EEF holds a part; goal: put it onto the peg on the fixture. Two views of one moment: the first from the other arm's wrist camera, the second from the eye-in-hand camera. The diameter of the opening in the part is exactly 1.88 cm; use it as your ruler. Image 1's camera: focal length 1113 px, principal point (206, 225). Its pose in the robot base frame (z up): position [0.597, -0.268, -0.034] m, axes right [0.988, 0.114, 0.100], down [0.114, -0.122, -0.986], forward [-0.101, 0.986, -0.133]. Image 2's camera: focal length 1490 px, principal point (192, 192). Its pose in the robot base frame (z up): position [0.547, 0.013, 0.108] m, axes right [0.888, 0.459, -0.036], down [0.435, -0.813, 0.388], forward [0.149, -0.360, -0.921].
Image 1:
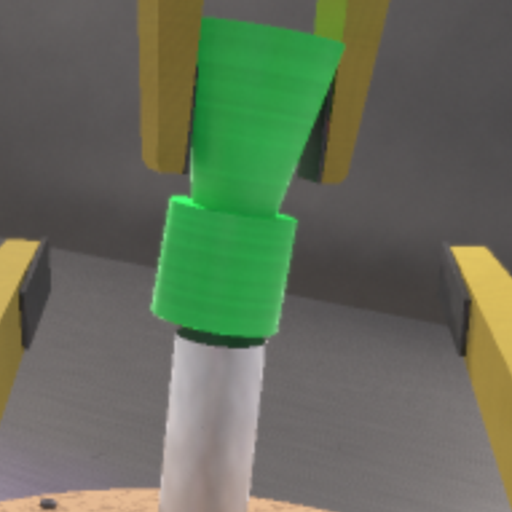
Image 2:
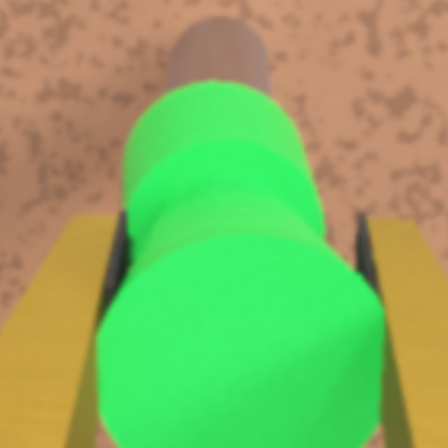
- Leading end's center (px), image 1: (213, 321)
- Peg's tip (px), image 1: (220, 336)
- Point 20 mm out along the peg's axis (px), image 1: (231, 233)
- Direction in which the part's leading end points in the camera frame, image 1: [-0.17, 0.98, 0.10]
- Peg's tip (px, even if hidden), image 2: (211, 196)
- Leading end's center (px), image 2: (213, 167)
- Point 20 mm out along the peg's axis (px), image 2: (207, 258)
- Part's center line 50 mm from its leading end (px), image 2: (240, 341)
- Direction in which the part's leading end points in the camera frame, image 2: [-0.04, -0.38, 0.92]
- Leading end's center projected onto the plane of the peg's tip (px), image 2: (214, 163)
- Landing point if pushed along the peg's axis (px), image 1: (212, 329)
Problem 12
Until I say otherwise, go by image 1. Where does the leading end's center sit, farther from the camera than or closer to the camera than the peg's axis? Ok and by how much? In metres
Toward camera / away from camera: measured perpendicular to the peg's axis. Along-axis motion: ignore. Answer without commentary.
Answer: Farther, 0.0048 m
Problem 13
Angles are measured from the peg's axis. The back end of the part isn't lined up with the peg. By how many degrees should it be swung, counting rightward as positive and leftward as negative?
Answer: -4°
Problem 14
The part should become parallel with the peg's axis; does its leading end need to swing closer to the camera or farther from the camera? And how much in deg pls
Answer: Farther, 2 deg
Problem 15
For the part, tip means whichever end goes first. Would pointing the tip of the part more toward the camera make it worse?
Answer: Yes
